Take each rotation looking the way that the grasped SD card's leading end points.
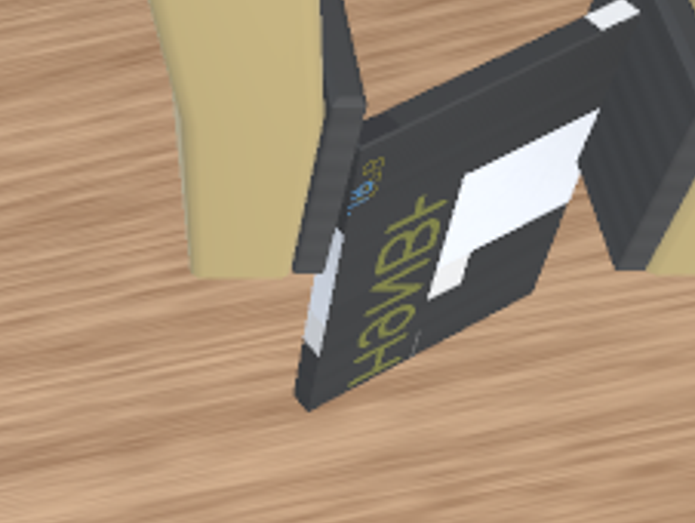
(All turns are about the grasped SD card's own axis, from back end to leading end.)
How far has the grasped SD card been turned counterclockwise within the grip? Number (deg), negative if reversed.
29
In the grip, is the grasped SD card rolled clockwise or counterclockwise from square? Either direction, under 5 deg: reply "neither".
Counterclockwise
